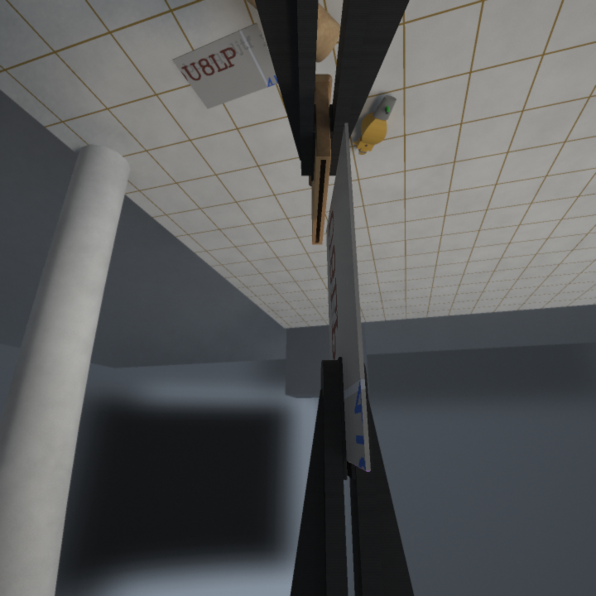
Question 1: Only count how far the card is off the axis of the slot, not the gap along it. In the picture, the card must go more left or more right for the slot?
More left
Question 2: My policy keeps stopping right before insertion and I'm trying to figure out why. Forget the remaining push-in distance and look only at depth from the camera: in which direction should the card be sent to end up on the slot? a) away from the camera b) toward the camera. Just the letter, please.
a
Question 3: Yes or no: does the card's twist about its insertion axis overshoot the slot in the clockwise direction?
Yes
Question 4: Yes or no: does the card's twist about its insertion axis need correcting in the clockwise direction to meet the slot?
No
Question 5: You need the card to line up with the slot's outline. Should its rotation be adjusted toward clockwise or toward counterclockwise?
It should be adjusted toward counterclockwise.
